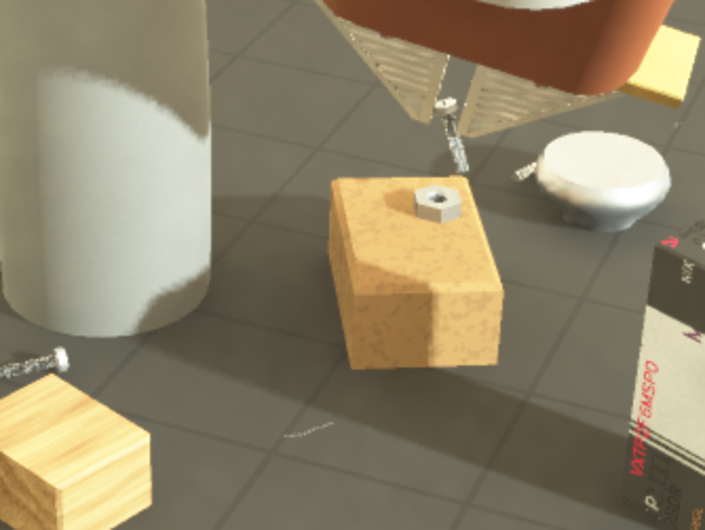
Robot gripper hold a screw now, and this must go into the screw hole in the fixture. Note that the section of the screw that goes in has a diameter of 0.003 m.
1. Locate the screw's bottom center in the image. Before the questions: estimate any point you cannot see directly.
(463, 170)
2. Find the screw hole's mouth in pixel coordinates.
(437, 196)
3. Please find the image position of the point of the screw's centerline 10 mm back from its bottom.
(452, 132)
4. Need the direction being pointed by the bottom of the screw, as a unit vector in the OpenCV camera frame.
[0.26, 0.88, 0.39]
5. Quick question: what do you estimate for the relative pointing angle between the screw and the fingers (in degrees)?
52.6
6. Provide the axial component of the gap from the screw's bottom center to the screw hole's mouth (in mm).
8
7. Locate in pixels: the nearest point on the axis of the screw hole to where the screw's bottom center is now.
(439, 168)
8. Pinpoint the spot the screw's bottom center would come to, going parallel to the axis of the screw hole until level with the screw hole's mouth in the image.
(460, 198)
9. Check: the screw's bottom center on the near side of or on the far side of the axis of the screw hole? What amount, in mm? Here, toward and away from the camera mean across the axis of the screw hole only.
0 mm
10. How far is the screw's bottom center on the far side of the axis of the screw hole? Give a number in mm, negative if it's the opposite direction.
0
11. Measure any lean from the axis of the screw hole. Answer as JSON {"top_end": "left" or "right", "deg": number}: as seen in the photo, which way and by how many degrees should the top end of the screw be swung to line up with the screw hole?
{"top_end": "right", "deg": 18.7}
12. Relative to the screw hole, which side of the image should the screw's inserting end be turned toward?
Left
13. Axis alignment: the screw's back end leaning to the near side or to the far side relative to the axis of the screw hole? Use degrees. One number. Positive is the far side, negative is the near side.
6.9
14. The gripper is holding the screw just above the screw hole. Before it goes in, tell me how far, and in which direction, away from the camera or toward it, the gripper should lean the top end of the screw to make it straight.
6.9 degrees, toward the camera
